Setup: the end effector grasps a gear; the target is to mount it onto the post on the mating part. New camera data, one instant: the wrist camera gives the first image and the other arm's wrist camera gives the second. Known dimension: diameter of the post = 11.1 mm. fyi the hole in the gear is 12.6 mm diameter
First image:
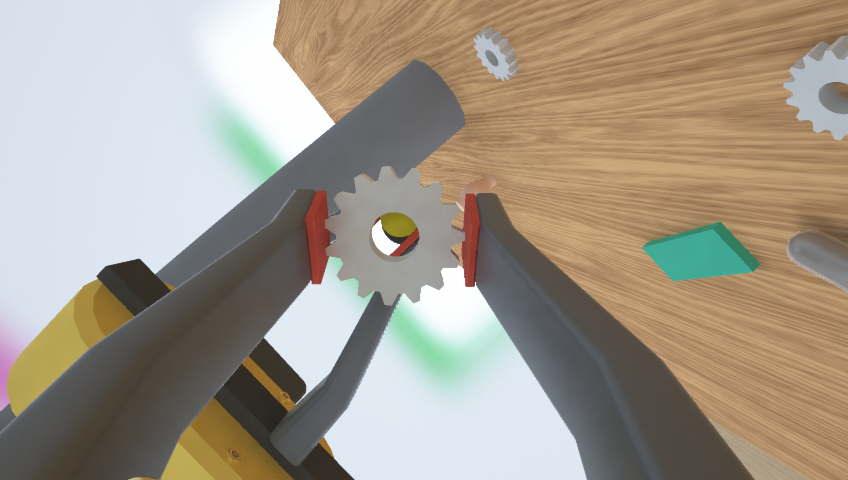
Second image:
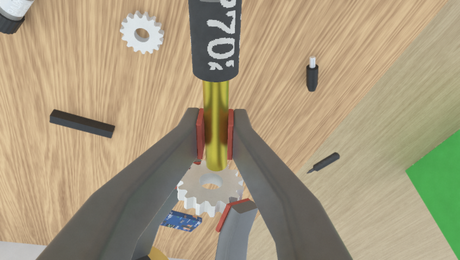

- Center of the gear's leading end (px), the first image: [396, 233]
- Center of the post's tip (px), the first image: [399, 217]
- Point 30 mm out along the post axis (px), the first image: [394, 213]
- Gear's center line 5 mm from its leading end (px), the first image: [394, 235]
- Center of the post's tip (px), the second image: [216, 163]
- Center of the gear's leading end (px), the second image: [211, 180]
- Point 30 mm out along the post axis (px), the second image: [216, 200]
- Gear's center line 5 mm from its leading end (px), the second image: [210, 187]
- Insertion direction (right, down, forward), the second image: [0.02, -0.79, -0.61]
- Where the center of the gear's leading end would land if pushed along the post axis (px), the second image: [210, 168]
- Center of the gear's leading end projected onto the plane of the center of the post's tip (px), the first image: [397, 233]
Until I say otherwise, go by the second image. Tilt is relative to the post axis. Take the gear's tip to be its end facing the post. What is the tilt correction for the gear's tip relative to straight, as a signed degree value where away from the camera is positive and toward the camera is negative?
-6°
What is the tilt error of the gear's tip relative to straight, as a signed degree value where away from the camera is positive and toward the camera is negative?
+6°
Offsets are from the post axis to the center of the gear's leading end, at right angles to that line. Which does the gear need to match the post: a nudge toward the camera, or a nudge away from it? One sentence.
It needs a nudge away from the camera.
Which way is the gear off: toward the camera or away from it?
Toward the camera, 3.3 mm.
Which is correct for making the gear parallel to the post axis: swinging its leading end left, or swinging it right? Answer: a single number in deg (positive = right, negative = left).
-6
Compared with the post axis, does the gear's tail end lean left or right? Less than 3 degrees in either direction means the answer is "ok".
Left
